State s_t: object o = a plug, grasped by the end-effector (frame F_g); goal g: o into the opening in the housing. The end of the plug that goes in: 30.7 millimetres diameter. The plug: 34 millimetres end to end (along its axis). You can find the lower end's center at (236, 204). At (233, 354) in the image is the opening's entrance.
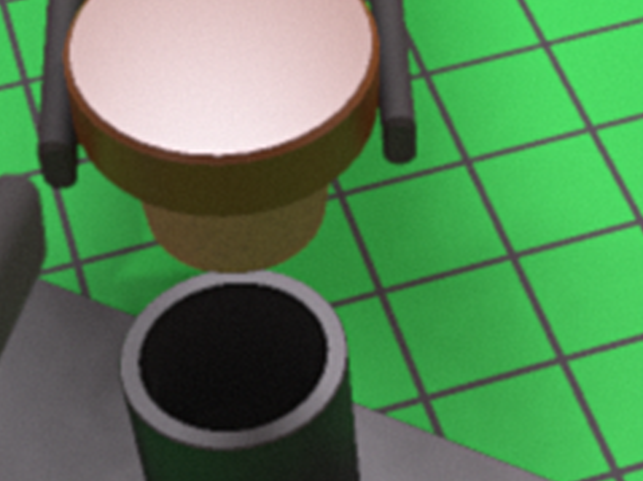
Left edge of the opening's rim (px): (138, 370)
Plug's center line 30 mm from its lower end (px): (223, 62)
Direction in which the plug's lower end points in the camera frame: [-0.01, 0.62, 0.78]
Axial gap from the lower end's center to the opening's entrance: 36.2 mm
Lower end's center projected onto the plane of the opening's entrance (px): (258, 352)
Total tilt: 3 degrees
